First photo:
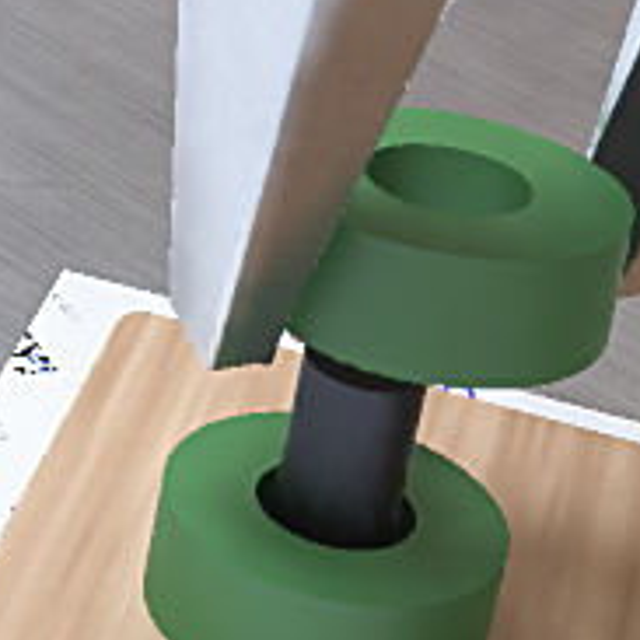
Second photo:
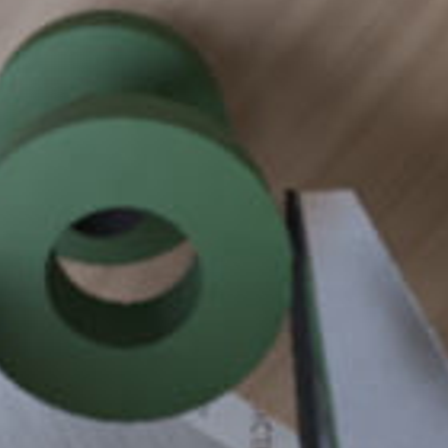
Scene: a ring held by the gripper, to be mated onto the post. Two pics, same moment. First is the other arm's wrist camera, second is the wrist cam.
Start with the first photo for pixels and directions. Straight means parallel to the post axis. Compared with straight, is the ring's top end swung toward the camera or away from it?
The top end is swung away from the camera.

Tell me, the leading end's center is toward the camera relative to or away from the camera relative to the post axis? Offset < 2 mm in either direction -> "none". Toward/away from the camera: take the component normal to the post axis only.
none

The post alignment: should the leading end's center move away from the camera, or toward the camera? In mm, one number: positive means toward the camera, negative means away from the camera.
-1

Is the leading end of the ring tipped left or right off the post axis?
Right

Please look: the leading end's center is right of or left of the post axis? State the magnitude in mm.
4 mm right
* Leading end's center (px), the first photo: (424, 304)
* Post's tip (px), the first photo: (367, 359)
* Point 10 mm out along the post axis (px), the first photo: (388, 260)
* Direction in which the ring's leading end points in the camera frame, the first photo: [-0.10, 0.93, 0.36]
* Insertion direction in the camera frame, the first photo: [-0.12, 0.91, 0.41]
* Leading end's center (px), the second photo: (125, 238)
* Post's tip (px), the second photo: (100, 192)
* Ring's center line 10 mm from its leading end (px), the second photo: (124, 271)
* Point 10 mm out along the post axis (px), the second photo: (97, 225)
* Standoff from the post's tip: 7 mm
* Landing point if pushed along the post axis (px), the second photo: (125, 214)
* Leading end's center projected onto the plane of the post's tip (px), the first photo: (409, 372)
